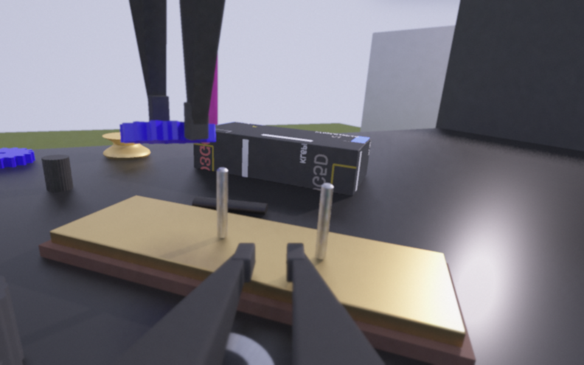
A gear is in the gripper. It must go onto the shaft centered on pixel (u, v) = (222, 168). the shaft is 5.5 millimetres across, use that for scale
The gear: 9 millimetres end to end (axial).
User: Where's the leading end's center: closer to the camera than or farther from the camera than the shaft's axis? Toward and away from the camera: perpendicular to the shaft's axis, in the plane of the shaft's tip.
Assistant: Farther

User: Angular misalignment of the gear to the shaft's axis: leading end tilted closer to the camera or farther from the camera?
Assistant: Closer
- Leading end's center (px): [170, 142]
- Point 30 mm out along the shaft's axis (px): [222, 107]
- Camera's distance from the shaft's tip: 16.9 cm
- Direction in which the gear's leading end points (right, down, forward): [0.03, 1.00, 0.08]
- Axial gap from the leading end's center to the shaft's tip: 7.0 mm
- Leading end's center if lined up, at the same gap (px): [222, 154]
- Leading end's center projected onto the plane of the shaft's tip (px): [171, 154]
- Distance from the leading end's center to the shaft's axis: 40.7 mm
